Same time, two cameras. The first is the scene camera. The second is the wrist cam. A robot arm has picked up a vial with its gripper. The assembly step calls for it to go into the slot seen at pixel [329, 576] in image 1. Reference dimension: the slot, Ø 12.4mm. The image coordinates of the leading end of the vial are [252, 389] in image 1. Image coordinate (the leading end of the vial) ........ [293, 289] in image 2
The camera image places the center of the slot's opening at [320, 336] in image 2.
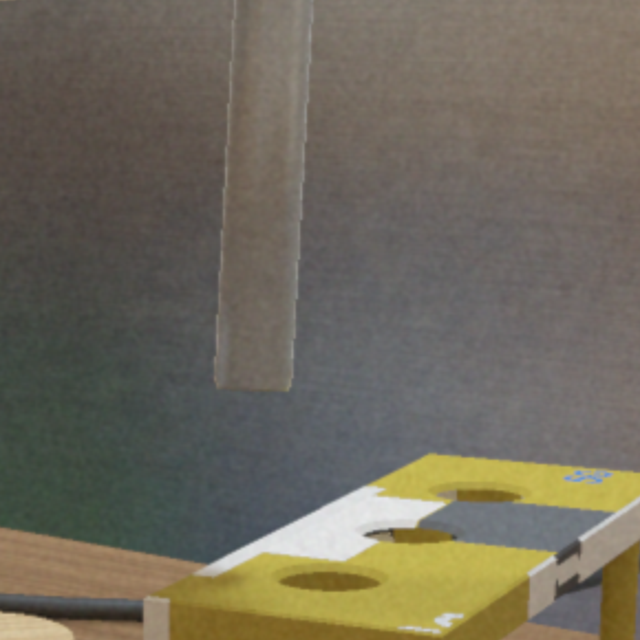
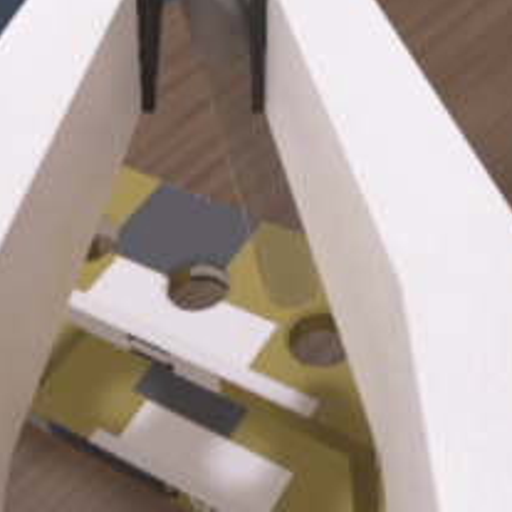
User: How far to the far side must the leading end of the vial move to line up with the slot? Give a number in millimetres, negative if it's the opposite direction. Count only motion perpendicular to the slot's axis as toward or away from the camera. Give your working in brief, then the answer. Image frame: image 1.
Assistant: Image 1: lower end at [252, 389], slot at [329, 576]
Image 2: lower end at [293, 289], slot at [320, 336]
Let g be the gap along the axis, d the offset away from image 1's camera, and s the offset to the right in image 1
s ≈ -9.7 mm
In image 1 it looks 22.3 mm out along the axis: 0.97 g + 0.24 d = 22.3
In image 2 it looks -3.9 mm across the axis (right is positive): -0.99 d + 0.17 s = -3.9
Solving: g = 22.4 mm, d = 2.3 mm
=> -2.3
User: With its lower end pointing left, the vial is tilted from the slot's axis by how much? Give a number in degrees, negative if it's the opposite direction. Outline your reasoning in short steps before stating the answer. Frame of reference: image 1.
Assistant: Lower end at [252, 389]
30 mm back along its center line: [266, 137]
If it were straight, that would be at [256, 137]
The difference has a component of 9.3 px right
At about 8.54 px/mm, that's 9.3 / 8.54 = 1.1 mm
Its rear end leans asin(1.1 / 30) = 2° that way, so its lower end points left
=> +2
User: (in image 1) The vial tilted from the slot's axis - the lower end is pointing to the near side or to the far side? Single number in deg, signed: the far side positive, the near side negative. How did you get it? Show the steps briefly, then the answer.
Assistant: If it were straight, the vial would be seen about 80° from end-on
It's seen about 88° from end-on
Its rear end leans 88 - 80 = 8° to the far side, so its lower end points to the near side
=> -8
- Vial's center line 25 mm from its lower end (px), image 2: [261, 173]
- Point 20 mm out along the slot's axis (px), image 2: [314, 257]
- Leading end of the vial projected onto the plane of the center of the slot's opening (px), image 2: [302, 379]
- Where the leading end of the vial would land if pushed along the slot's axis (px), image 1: [249, 570]
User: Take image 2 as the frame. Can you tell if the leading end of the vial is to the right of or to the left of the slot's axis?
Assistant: Left
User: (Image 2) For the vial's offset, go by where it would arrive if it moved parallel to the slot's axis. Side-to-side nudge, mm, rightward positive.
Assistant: 4.0 mm
